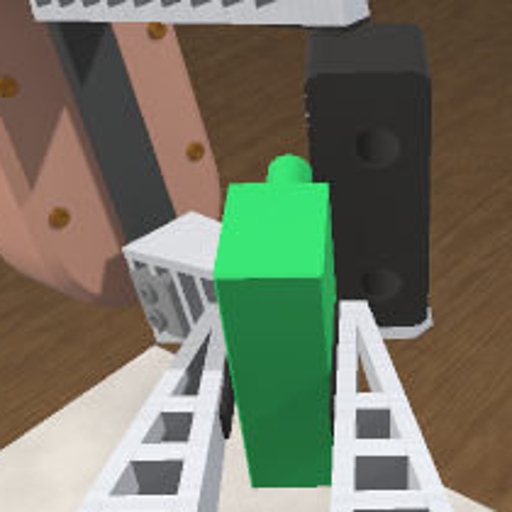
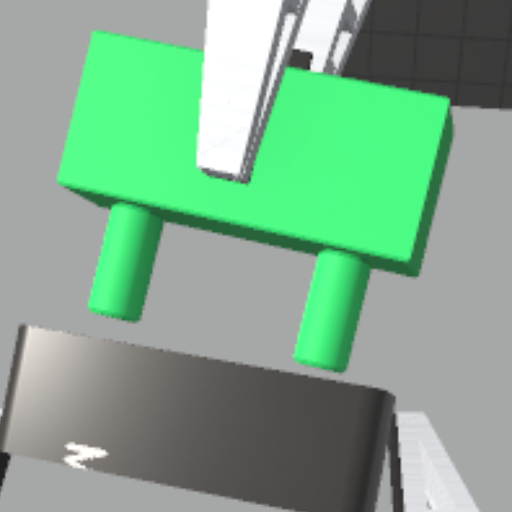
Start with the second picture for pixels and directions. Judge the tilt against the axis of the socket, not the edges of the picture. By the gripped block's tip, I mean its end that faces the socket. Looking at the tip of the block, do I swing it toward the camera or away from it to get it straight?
Toward
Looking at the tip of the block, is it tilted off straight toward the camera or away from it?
Away
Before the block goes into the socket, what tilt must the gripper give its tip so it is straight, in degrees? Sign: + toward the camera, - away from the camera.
+3°
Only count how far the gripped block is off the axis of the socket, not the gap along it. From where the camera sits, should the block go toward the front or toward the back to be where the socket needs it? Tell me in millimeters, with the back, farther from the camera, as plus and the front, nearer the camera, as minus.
+14.6 mm
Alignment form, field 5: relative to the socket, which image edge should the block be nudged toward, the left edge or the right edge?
Right edge
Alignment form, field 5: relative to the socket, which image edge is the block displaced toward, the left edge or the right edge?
Left edge
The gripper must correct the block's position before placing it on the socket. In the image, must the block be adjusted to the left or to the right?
To the right
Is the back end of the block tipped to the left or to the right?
right
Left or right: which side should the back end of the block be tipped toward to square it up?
Left
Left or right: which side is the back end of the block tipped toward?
Right
